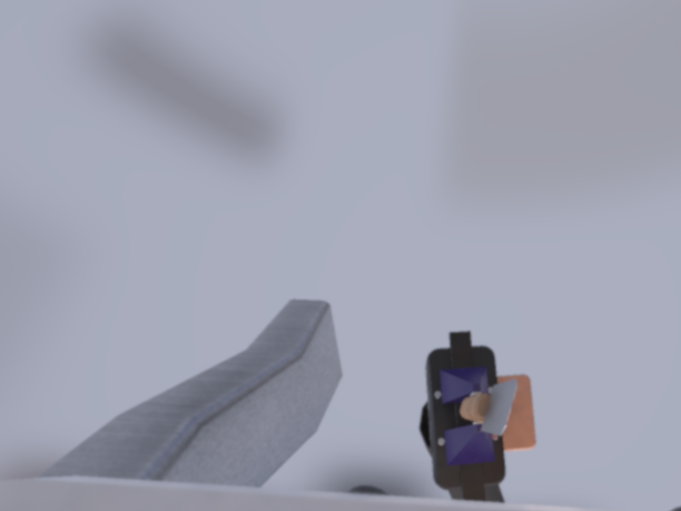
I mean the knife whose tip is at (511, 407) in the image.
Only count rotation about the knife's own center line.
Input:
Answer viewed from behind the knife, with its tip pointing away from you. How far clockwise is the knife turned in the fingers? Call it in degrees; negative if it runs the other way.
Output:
-21
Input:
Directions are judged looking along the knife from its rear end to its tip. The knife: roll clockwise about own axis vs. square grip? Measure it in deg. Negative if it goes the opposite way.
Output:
-21
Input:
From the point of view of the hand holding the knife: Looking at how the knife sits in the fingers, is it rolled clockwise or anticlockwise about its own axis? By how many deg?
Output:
21° anticlockwise
